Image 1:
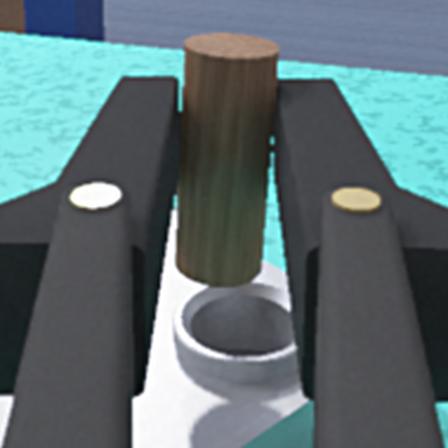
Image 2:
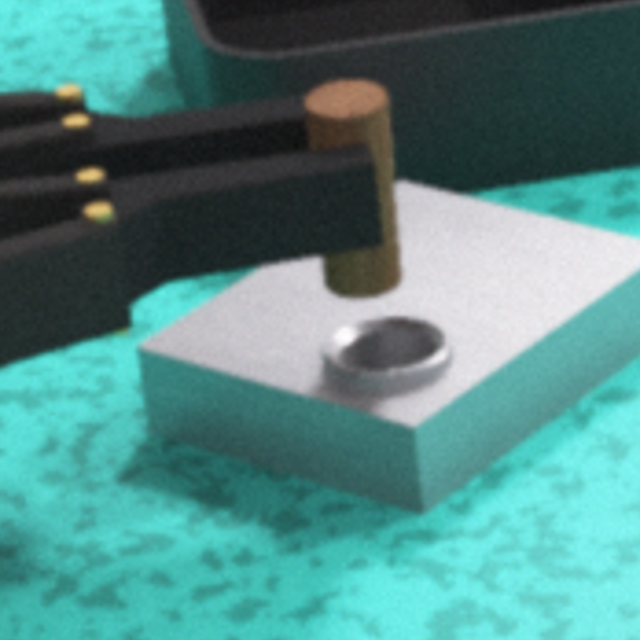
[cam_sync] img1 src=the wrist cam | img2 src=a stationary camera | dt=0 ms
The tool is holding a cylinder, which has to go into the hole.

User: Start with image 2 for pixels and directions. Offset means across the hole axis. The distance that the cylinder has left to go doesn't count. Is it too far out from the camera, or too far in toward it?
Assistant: Too far out from the camera, 4.2 mm.
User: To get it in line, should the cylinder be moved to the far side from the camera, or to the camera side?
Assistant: To the camera side, 4.2 mm.
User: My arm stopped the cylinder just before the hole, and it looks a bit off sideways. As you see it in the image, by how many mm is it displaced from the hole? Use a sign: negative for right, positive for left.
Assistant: +3.2 mm
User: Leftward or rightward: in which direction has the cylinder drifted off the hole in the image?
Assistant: Leftward
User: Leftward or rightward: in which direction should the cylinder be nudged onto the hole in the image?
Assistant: Rightward
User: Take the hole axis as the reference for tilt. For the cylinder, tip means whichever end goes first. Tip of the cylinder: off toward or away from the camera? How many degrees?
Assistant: Away, 2.8°
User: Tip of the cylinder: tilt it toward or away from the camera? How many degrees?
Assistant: Toward, 2.8°
